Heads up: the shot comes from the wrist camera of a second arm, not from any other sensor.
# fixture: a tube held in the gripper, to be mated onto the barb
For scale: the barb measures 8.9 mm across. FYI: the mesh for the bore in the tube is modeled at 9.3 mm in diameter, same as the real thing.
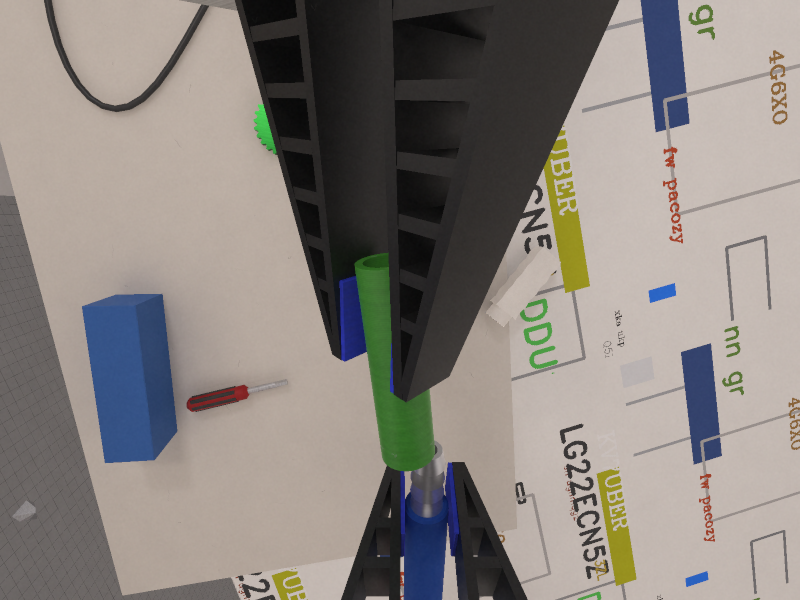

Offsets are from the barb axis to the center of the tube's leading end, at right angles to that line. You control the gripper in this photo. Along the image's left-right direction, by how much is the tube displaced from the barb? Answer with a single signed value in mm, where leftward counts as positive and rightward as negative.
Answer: +4.8 mm
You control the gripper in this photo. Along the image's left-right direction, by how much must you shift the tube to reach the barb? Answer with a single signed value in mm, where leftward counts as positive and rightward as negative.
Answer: -4.8 mm
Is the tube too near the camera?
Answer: Yes
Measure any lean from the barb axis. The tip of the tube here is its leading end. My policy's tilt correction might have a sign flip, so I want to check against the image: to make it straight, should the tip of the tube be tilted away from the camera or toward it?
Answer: The tip should be tilted away from the camera.
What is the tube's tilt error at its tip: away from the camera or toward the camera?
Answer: The tip is off by 5° toward the camera.
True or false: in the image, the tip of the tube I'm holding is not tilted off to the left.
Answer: True
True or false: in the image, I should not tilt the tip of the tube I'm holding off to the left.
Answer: False
